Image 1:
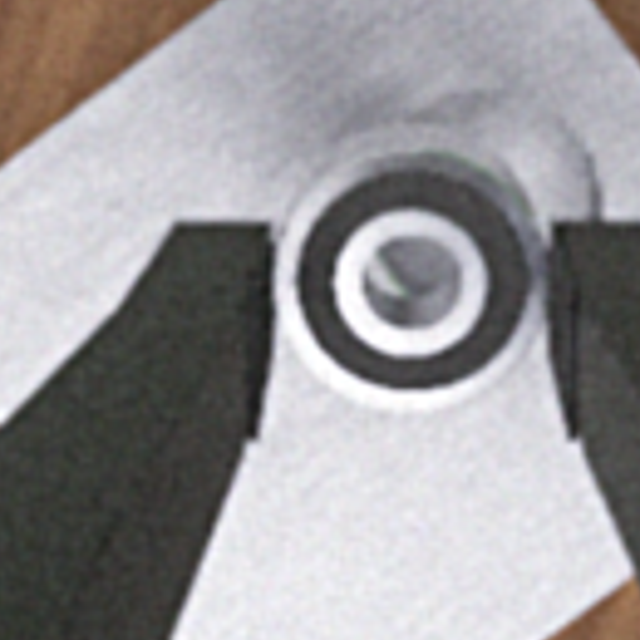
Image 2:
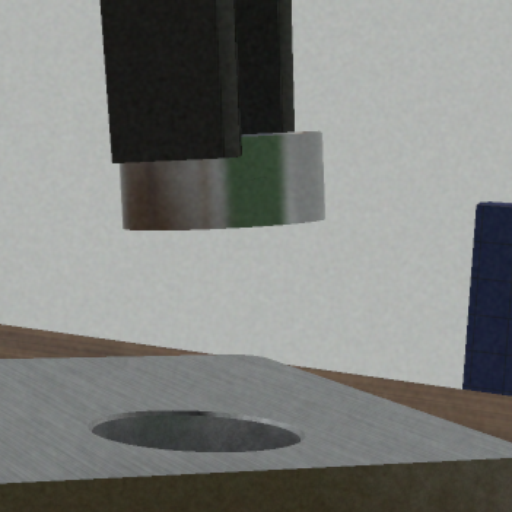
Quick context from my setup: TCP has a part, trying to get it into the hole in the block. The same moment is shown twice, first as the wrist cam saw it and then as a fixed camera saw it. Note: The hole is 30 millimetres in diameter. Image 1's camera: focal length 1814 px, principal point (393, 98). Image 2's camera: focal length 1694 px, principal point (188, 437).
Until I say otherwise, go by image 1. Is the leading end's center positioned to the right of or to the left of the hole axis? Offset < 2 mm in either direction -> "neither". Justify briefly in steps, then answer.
Leading end at (410, 249), hole at (485, 209)
Gap along the axis ≈ 29.0 mm
Pushed straight in, it lands at (408, 206)
Its miss has a component of 76.5 px to the left
Scale that way ≈ 7.73 px/mm
Offset = 76.5 / 7.73 = 9.9 mm
Answer: left

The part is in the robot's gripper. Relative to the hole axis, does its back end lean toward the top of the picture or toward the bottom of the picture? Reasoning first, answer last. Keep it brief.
Leading end at (410, 249)
10 mm back along its center line: (411, 276)
If it were straight, that would be at (410, 267)
The difference has a component of 8.6 px toward the bottom of the picture
At about 9.11 px/mm, that's 8.6 / 9.11 = 0.9 mm
Its back end leans asin(0.9 / 10) = 5° that way, so its leading end points toward the top of the picture
Answer: down
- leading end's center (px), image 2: (223, 223)
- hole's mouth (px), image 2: (196, 430)
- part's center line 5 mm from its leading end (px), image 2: (222, 188)
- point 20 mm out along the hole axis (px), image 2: (202, 291)
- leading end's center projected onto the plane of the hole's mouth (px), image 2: (214, 418)
